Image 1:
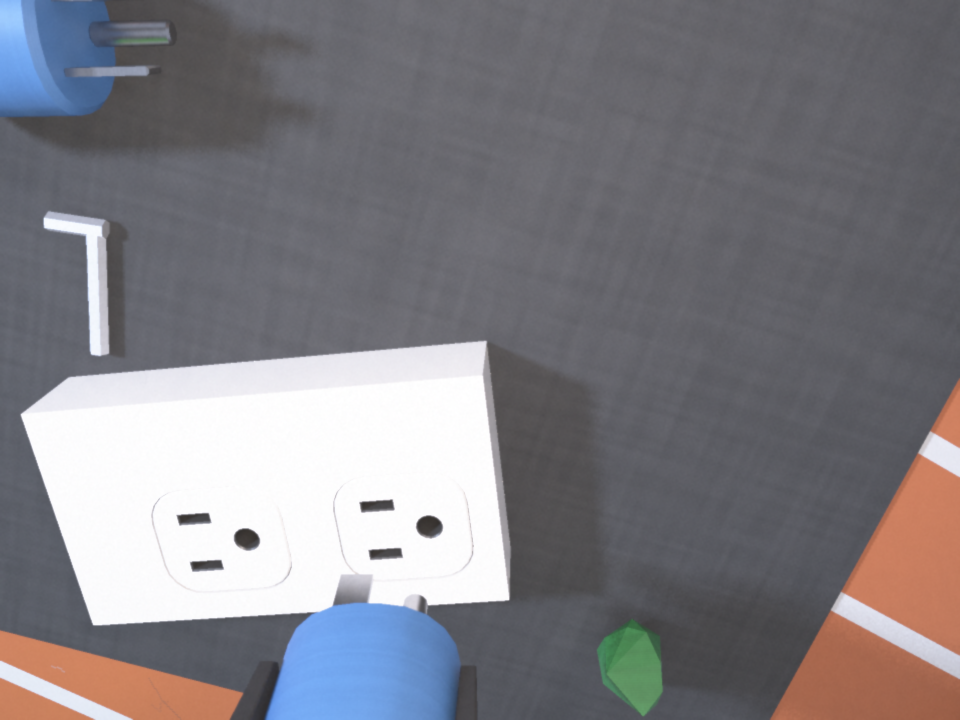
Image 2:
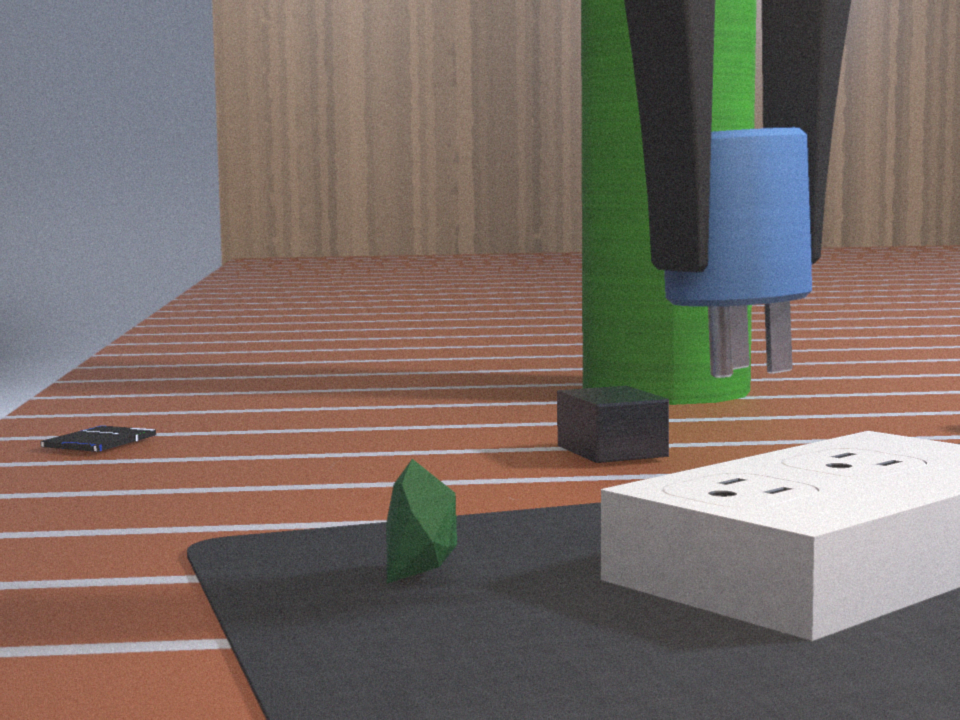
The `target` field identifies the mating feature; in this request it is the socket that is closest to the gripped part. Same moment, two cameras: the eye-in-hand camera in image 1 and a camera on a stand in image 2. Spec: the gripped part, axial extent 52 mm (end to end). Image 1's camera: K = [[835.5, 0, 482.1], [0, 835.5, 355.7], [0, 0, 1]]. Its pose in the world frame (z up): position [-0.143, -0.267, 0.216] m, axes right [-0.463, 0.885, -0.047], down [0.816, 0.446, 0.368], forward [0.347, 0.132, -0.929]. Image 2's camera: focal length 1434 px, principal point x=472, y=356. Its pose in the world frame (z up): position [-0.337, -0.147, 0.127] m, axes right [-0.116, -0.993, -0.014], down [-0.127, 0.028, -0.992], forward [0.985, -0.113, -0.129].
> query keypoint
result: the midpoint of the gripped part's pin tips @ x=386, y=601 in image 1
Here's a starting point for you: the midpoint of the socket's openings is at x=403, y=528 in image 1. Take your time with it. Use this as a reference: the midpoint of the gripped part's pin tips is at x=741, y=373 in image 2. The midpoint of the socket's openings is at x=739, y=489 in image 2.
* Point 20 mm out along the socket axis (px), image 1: x=390, y=583
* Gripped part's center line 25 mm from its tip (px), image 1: x=367, y=701
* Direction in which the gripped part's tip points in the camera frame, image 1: [0.02, -0.41, 0.91]
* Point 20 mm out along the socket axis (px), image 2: x=740, y=399
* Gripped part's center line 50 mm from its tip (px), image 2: x=732, y=140
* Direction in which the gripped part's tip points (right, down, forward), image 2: [0.06, 0.99, 0.11]
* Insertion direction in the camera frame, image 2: [0.01, 0.99, 0.13]
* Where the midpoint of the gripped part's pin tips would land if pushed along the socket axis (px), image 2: x=740, y=489
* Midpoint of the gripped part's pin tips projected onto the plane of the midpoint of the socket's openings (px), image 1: x=403, y=528
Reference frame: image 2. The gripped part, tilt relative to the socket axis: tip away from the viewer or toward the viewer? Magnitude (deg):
Toward, 0.6°
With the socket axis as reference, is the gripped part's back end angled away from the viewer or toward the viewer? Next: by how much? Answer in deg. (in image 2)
Away, 0.6°
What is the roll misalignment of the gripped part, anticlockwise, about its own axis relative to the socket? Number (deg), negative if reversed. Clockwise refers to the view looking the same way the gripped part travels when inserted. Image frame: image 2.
-5.5
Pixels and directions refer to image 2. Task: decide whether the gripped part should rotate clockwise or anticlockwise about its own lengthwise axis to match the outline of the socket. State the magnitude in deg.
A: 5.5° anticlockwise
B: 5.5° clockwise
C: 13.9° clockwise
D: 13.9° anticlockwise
A
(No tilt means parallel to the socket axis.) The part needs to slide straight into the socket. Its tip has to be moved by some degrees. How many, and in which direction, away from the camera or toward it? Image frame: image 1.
2.0 degrees, away from the camera.
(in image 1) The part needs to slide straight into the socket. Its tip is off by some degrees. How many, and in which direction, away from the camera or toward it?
2.0 degrees, toward the camera.
